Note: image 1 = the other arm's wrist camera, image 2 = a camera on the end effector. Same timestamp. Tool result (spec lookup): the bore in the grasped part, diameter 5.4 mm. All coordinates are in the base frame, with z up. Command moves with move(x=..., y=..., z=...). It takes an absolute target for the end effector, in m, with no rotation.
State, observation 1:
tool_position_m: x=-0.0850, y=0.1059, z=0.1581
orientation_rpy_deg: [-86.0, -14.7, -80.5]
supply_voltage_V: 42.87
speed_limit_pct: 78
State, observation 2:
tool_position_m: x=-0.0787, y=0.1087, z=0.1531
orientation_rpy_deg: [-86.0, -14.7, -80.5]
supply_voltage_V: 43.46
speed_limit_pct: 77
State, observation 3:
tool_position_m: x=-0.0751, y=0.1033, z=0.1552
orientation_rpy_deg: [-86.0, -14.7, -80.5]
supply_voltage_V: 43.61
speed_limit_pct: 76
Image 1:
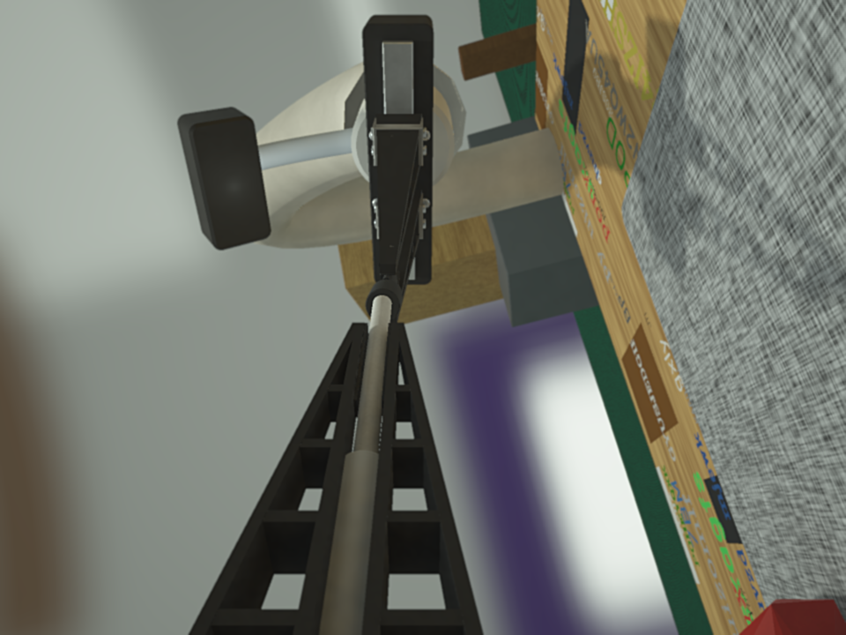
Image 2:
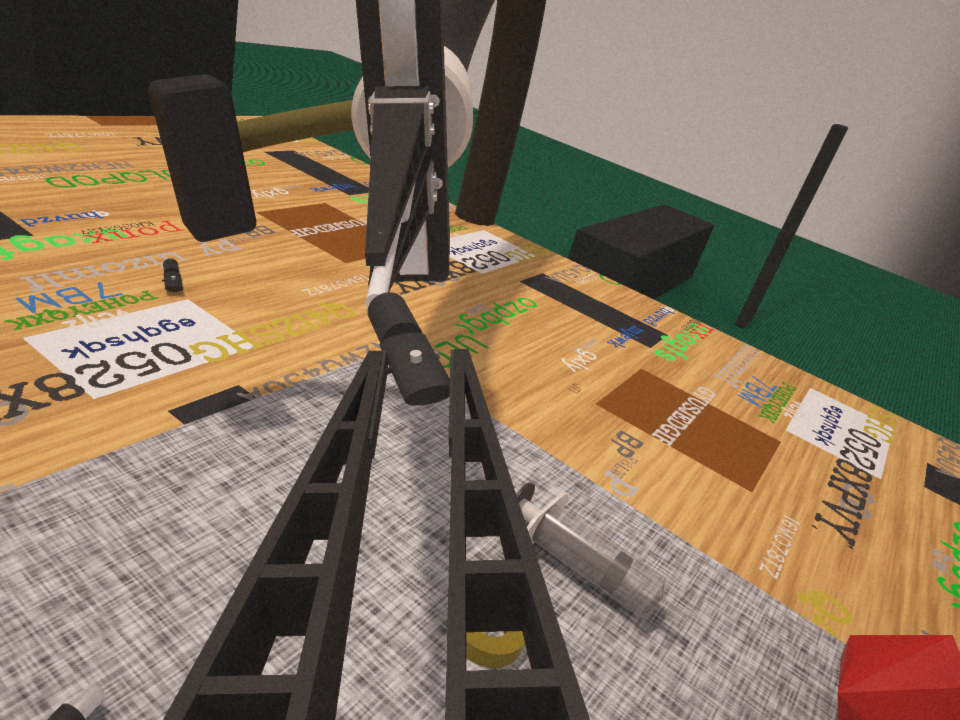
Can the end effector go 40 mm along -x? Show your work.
Now at x=-0.0751, y=0.1033, z=0.1552
Move by x=-0.0400, y=0.0000, z=0.0000
x: -0.0751 - 0.0400 = -0.1151
y: 0.1033 + 0.0000 = 0.1033
z: 0.1552 + 0.0000 = 0.1552
Answer: move(x=-0.1151, y=0.1033, z=0.1552)
